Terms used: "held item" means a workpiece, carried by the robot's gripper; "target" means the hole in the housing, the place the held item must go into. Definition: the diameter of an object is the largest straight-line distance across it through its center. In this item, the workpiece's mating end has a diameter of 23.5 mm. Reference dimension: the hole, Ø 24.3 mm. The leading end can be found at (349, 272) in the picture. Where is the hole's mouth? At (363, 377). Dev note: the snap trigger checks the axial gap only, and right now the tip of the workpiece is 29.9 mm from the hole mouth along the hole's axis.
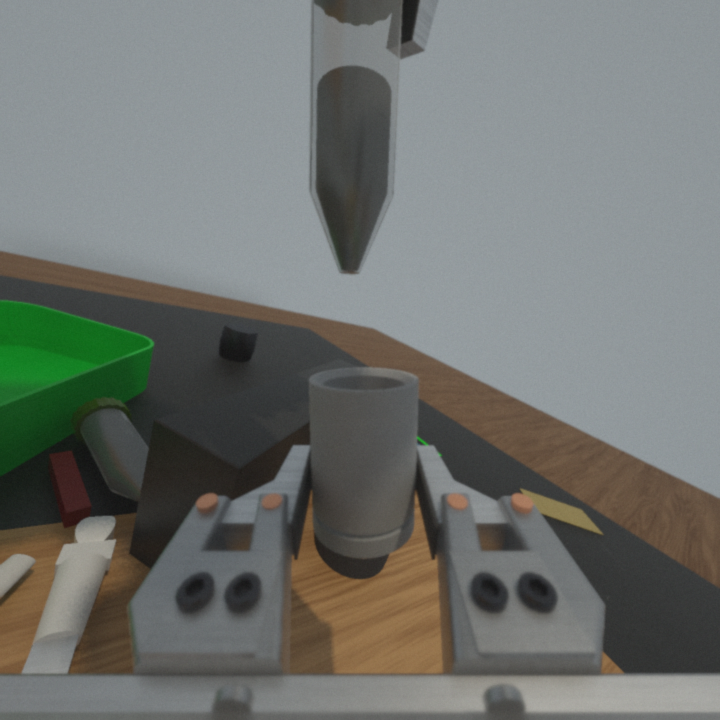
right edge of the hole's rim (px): (405, 377)
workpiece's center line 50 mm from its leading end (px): (354, 80)
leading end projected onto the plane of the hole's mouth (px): (350, 374)
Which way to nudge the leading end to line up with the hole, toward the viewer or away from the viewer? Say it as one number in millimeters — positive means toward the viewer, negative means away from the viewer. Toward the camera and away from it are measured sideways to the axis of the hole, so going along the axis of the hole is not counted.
4.8
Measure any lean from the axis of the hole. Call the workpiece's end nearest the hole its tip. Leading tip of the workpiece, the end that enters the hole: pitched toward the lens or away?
Toward the lens
